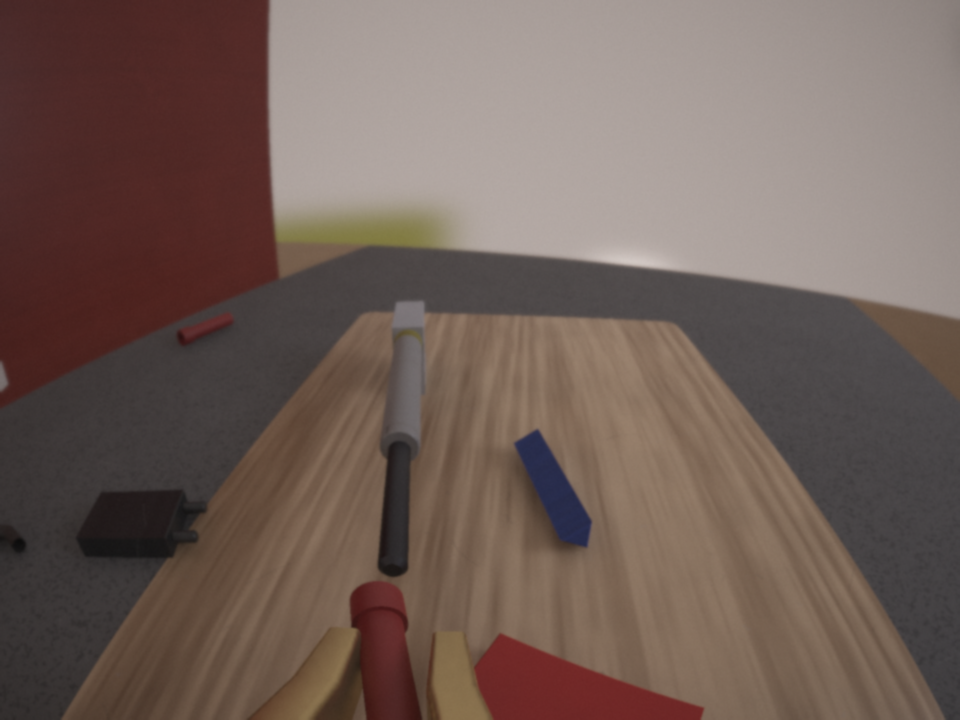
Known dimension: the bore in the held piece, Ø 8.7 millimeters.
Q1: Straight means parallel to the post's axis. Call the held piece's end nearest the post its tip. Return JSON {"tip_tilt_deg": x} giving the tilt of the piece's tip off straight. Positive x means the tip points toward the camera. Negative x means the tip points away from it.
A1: {"tip_tilt_deg": -7}
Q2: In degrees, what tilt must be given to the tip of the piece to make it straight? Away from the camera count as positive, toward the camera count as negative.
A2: -7°
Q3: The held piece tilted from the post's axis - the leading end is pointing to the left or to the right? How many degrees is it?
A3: 8° left
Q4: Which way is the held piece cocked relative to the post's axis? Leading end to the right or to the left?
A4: left
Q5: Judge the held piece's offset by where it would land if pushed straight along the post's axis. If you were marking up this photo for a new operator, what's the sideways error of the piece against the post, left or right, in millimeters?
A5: Left, 4 mm
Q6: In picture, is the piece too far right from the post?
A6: No
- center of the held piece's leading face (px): (376,600)
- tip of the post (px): (392,570)
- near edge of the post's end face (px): (393,564)
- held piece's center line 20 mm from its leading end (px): (385,662)
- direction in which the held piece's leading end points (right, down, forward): [-0.24, -0.29, 0.92]
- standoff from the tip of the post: 10 mm
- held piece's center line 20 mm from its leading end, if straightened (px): (372,667)
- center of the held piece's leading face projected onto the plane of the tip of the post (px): (378,571)
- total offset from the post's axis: 4 mm
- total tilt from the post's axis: 10°
